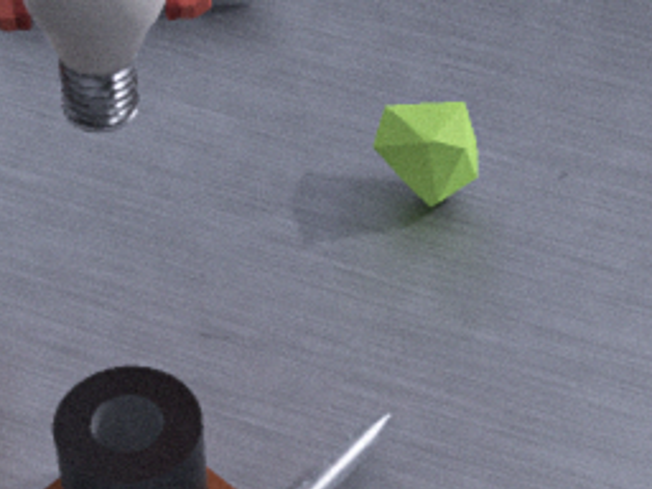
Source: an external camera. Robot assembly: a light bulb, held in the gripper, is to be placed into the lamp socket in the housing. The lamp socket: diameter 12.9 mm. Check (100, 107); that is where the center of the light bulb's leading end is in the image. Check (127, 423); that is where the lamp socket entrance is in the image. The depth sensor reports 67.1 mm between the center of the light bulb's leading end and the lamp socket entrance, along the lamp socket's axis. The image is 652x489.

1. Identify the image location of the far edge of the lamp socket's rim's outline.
(124, 395)
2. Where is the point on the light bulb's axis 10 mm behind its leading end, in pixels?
(98, 57)
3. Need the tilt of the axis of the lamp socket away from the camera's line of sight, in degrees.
39
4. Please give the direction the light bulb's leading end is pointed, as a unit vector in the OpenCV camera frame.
[0.01, 0.56, 0.83]
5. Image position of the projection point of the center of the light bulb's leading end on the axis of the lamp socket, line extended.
(92, 144)
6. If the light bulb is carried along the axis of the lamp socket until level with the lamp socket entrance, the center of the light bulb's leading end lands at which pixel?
(133, 389)
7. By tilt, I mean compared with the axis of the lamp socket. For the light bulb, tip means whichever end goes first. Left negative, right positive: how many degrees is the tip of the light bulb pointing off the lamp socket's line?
-3°
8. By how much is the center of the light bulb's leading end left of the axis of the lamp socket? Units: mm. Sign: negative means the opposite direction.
-1.9
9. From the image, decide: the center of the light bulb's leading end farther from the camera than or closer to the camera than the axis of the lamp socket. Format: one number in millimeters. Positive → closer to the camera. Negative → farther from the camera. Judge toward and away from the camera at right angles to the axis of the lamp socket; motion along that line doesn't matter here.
-7.7
